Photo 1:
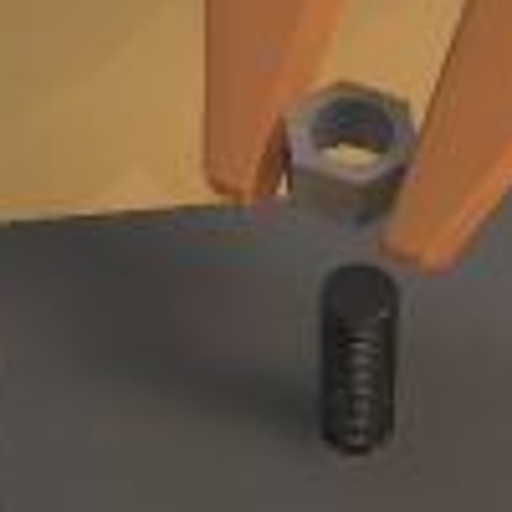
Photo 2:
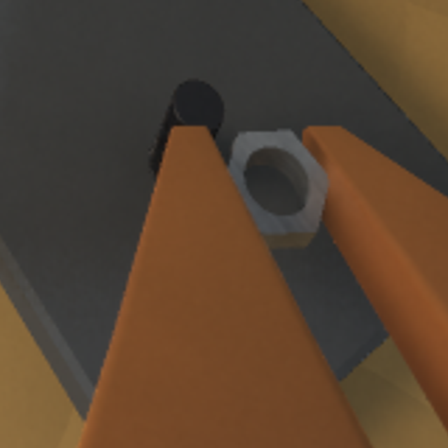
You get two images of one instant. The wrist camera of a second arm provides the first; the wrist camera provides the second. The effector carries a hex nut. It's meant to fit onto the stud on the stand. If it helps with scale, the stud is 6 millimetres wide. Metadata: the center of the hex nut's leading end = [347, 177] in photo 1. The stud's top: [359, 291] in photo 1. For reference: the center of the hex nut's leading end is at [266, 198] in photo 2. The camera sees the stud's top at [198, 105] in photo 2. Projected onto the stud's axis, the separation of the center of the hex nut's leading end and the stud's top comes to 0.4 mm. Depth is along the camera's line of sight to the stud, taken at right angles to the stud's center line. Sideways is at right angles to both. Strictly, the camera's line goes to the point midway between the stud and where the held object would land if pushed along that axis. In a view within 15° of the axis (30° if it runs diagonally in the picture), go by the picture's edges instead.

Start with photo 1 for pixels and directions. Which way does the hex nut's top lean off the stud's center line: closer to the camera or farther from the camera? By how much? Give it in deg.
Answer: Farther, 1 deg
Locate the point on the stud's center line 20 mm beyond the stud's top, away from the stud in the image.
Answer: [364, 100]
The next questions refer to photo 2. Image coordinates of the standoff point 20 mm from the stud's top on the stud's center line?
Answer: [237, 19]
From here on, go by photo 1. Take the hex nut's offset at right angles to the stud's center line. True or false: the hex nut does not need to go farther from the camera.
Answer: True
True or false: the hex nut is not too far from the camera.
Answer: False
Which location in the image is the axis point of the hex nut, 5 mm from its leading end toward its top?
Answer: [351, 131]
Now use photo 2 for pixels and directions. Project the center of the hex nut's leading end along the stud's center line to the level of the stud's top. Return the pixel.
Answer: [265, 199]
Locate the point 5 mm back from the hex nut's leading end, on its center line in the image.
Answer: [276, 181]
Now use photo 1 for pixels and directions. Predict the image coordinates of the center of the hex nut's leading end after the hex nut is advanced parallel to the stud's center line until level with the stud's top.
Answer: [347, 181]
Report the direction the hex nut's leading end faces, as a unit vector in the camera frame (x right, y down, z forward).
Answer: [-0.08, 0.56, 0.82]
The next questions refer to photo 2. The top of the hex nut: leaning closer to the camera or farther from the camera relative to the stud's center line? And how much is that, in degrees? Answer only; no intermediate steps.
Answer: Closer, 2 deg
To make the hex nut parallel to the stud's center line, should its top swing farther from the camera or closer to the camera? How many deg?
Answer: Farther, 2 deg
